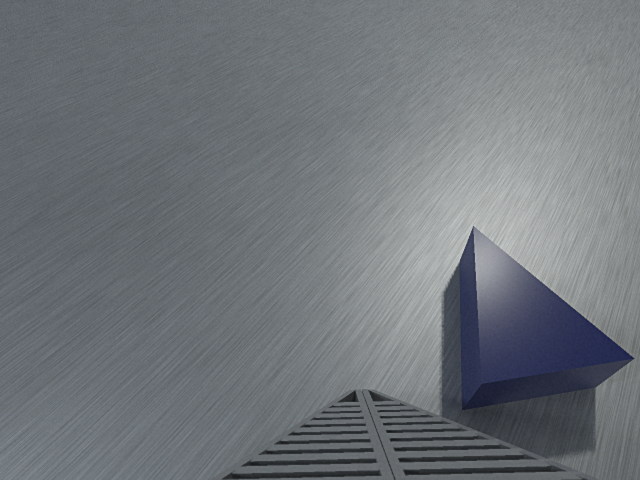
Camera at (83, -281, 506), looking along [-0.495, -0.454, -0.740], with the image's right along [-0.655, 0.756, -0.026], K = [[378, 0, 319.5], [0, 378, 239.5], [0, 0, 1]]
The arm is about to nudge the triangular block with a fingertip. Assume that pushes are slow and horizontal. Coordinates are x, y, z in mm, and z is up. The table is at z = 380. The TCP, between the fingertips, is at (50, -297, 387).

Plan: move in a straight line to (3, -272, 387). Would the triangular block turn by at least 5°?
Yes.

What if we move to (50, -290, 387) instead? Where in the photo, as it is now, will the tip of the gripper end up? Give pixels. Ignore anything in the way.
(384, 436)

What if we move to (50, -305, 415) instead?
(343, 361)
